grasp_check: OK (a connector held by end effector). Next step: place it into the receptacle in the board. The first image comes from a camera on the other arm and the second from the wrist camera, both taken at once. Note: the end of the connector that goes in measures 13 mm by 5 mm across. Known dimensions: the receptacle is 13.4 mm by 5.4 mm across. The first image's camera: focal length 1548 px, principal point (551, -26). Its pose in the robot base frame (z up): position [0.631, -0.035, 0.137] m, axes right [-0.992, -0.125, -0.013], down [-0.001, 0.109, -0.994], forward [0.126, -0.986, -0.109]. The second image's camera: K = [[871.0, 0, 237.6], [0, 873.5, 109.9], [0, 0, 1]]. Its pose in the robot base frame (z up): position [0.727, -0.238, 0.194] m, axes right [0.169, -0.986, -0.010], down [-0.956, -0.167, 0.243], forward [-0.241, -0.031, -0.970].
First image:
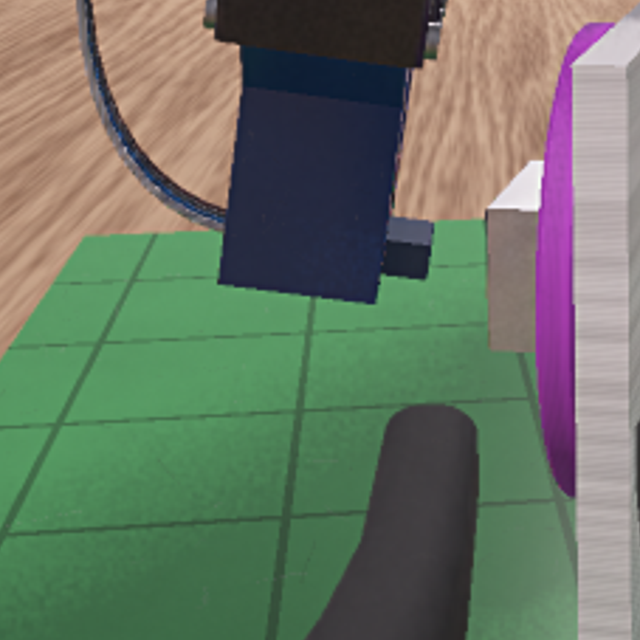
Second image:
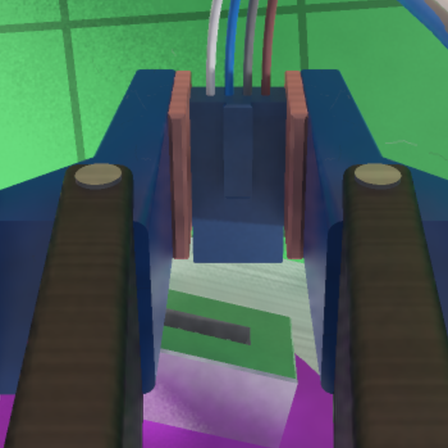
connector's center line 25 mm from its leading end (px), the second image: (238, 97)
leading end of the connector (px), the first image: (431, 250)
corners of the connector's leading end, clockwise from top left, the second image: (194, 245), (281, 245), (282, 264), (193, 264)
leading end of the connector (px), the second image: (238, 254)
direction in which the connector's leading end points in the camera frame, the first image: [0.99, 0.14, 0.06]
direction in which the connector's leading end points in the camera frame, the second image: [0.00, 0.92, 0.40]
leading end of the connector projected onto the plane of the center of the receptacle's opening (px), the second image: (219, 325)
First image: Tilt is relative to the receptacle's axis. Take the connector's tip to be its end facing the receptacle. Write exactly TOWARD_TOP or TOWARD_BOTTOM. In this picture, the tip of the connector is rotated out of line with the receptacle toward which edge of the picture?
TOWARD_BOTTOM
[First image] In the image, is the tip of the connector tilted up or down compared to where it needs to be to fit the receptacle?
down
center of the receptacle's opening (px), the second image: (206, 326)
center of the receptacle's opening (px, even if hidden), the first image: (509, 250)
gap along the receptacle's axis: 12 mm
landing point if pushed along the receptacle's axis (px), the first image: (512, 254)
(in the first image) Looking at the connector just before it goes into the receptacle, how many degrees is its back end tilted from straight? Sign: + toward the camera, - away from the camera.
+16°
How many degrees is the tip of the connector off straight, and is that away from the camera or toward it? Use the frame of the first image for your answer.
16°, away from the camera
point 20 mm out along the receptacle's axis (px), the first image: (371, 243)
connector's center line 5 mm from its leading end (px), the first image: (396, 245)
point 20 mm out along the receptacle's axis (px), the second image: (239, 203)
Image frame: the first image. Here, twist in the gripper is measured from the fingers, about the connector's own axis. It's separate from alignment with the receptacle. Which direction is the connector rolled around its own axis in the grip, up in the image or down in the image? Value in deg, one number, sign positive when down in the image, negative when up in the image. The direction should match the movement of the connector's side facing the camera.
0
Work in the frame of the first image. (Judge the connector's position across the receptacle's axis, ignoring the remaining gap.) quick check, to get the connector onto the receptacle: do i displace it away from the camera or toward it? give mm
toward the camera, 2 mm
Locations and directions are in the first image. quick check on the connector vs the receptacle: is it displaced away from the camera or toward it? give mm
away from the camera, 2 mm
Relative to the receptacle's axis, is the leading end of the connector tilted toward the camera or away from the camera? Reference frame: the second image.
away
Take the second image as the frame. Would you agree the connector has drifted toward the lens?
No
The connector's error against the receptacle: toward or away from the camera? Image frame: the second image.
Away
